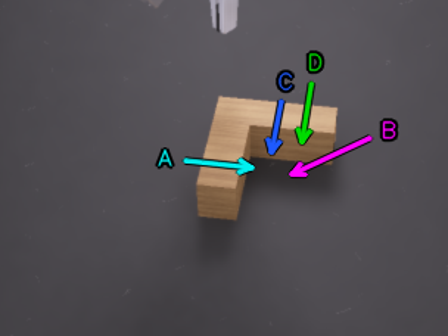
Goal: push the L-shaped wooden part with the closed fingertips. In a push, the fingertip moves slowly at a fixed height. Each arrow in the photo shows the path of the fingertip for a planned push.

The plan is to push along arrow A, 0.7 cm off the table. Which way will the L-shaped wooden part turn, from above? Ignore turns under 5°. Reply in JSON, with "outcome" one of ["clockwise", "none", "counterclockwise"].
{"outcome": "counterclockwise"}
